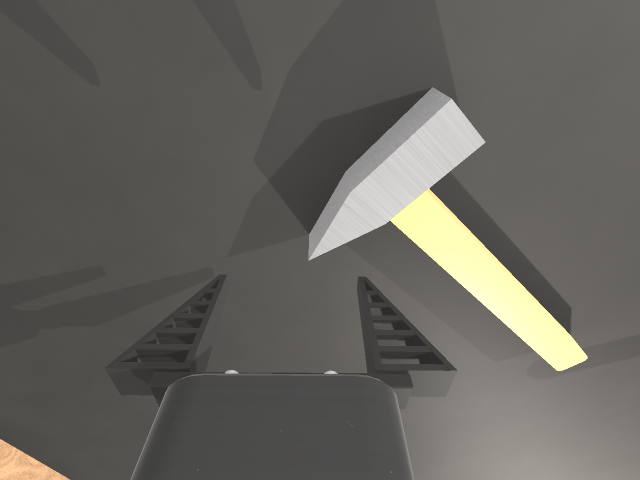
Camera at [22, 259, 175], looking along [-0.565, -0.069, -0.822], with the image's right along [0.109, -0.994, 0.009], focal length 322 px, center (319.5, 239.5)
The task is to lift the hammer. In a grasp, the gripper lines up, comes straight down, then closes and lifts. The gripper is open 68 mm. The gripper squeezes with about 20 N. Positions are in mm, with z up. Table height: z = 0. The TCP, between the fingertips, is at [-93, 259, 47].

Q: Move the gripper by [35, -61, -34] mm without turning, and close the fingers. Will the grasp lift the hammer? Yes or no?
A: No

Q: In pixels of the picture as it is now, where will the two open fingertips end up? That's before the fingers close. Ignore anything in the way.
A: [348, 201] and [467, 203]
